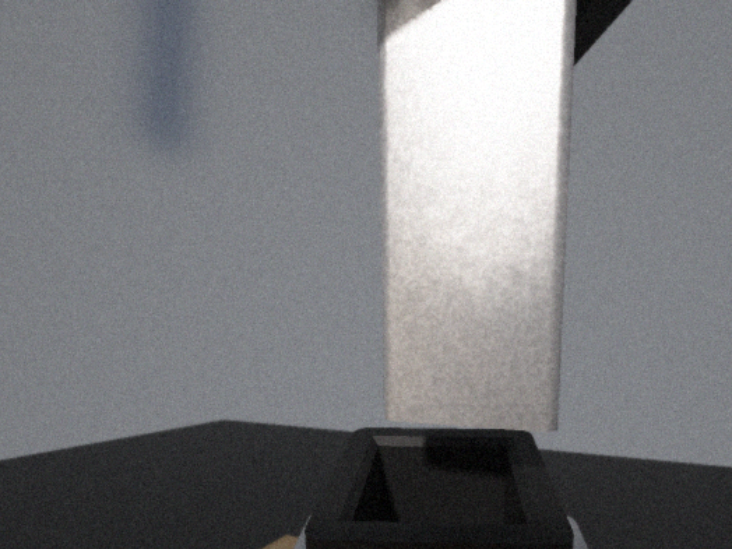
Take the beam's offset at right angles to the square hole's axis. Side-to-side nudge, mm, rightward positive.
-5 mm
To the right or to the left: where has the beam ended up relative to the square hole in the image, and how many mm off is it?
To the right, 5 mm
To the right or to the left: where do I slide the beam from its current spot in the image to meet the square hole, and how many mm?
To the left, 5 mm
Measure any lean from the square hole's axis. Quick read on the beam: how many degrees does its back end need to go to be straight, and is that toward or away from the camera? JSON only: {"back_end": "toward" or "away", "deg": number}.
{"back_end": "toward", "deg": 3.0}
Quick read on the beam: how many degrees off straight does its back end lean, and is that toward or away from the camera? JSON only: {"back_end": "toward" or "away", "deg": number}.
{"back_end": "away", "deg": 3.0}
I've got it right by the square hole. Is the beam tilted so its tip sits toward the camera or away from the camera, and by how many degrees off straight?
Tip toward the camera, 3.0°
